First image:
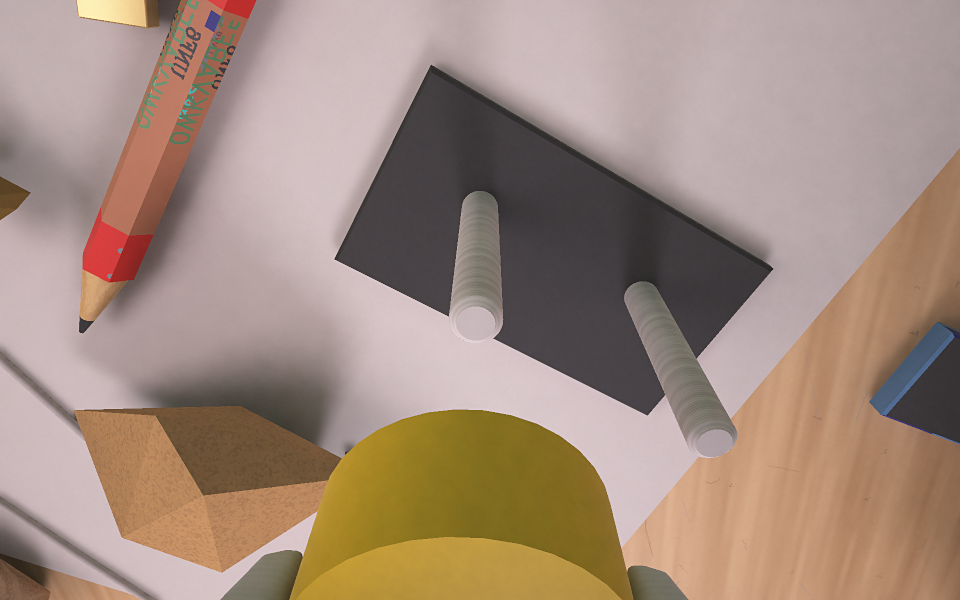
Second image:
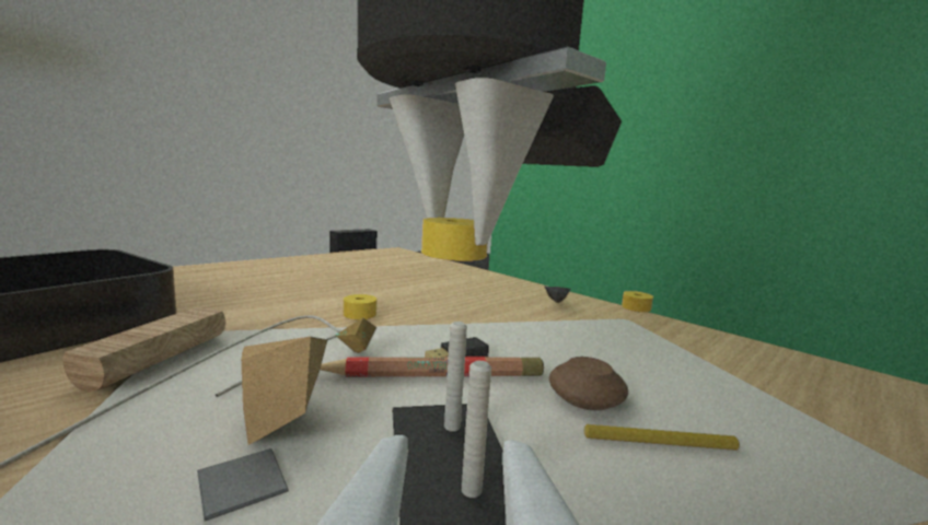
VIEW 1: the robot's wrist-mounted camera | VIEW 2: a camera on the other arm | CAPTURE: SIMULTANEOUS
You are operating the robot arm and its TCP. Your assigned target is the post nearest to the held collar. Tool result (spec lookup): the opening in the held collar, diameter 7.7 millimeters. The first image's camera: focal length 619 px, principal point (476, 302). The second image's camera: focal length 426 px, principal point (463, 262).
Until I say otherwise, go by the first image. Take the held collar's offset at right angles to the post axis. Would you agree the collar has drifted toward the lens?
No
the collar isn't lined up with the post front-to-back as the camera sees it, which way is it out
back, away from the camera
